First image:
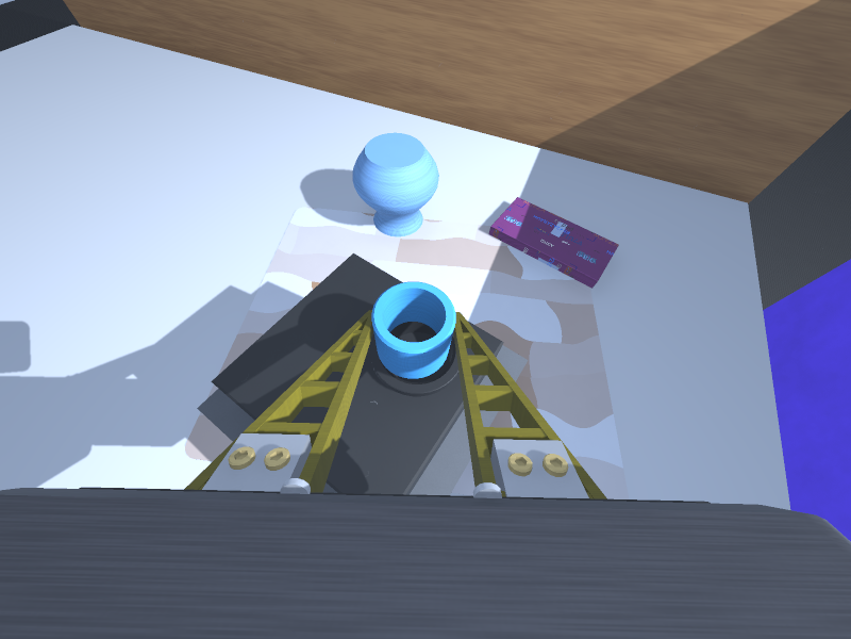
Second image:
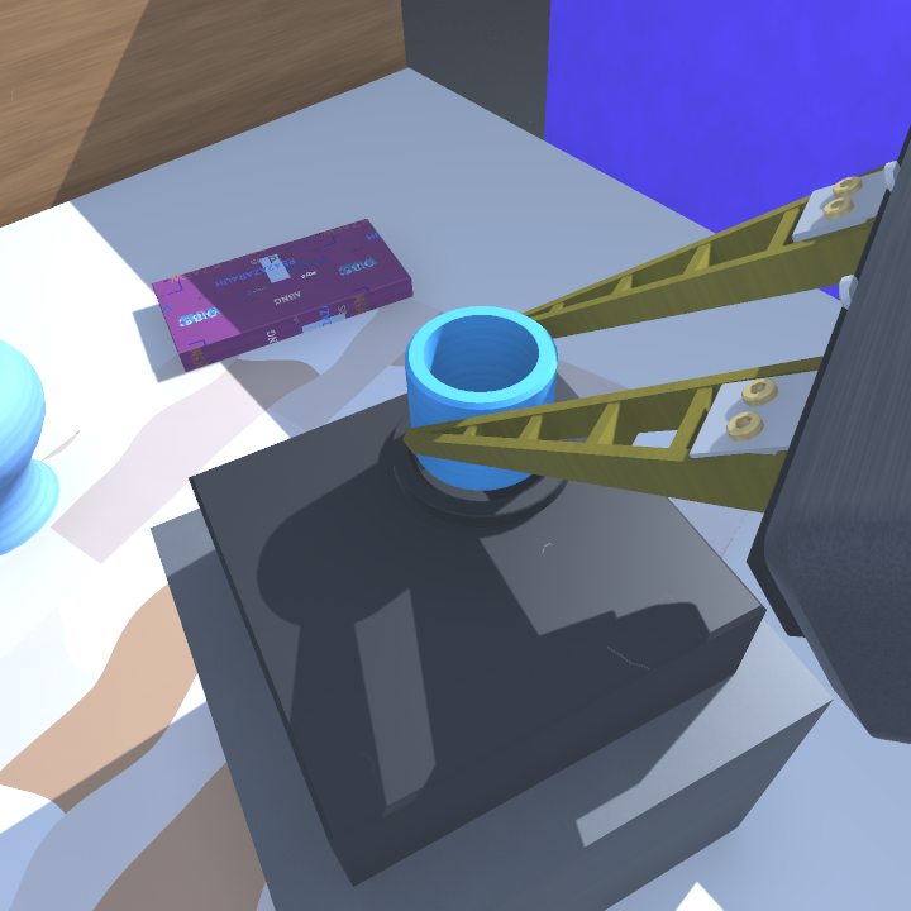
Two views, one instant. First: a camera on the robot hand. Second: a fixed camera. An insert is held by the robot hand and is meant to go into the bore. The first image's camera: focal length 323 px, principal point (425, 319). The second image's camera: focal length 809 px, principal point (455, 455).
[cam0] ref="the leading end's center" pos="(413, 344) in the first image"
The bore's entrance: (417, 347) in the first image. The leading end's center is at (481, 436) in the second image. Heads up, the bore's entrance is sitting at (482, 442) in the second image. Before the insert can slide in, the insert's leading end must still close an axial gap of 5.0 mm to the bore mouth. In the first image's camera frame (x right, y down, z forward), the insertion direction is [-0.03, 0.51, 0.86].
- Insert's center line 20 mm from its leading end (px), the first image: (413, 325)
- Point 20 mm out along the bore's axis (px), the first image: (417, 329)
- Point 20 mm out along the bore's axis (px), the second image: (481, 391)
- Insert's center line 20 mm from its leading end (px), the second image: (481, 383)
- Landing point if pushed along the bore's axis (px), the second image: (482, 448)
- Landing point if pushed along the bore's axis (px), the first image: (413, 348)

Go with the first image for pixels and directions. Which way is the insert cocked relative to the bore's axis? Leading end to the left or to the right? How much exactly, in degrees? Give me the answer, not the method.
1° left

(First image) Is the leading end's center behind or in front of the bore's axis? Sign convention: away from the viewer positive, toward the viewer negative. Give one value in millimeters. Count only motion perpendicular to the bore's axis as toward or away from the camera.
-1

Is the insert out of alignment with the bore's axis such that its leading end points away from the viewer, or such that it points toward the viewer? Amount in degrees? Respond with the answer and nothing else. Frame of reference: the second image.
1° toward
